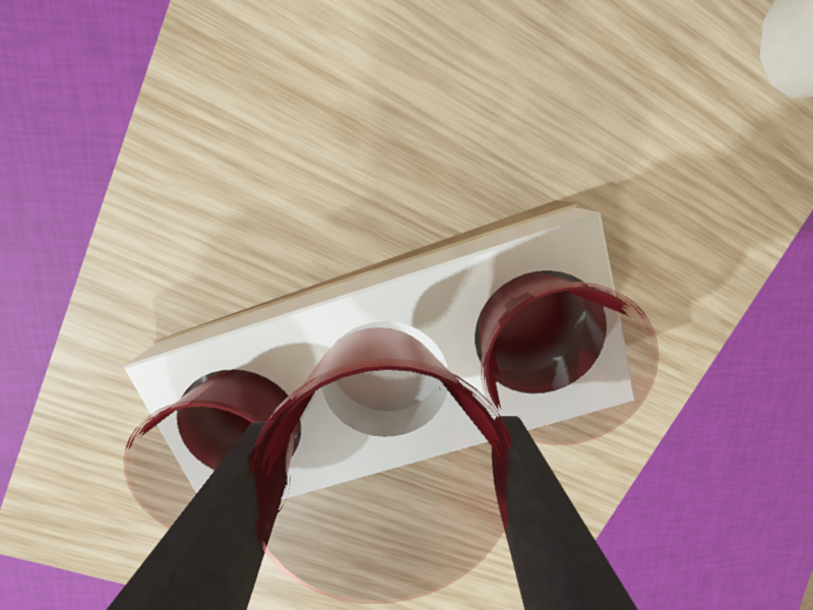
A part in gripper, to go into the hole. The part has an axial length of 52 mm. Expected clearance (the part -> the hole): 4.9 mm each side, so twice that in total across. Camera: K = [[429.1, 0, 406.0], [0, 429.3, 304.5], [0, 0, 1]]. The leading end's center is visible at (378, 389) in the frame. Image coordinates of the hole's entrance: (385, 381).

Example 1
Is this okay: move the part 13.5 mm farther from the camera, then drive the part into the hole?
No. Swing the part's tail end 5° left and 5° farther from the camera, pivoting on its leading end. Then make that move, and guide it straight in.
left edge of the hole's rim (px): (321, 375)
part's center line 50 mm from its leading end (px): (385, 486)
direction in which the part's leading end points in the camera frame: [-0.09, -0.22, 0.97]
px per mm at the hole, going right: 2.5
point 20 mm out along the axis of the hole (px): (382, 407)
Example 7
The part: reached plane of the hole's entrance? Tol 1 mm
no
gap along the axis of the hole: 31.9 mm
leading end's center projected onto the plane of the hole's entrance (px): (382, 350)
